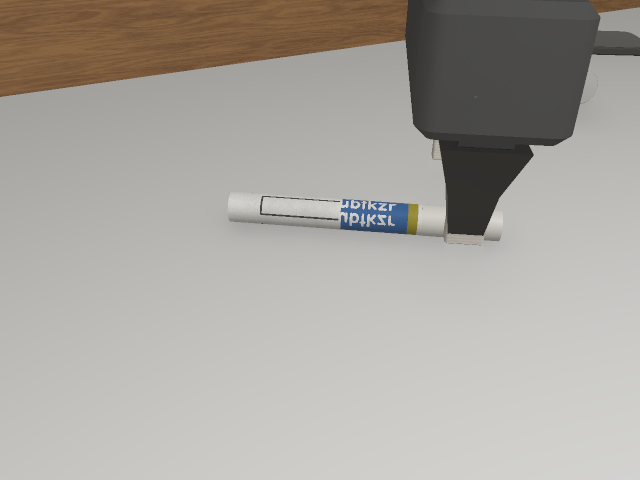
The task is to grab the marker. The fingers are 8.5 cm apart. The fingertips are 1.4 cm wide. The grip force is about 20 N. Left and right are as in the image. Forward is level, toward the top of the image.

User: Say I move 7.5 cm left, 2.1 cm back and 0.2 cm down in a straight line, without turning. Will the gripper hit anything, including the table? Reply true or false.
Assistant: false
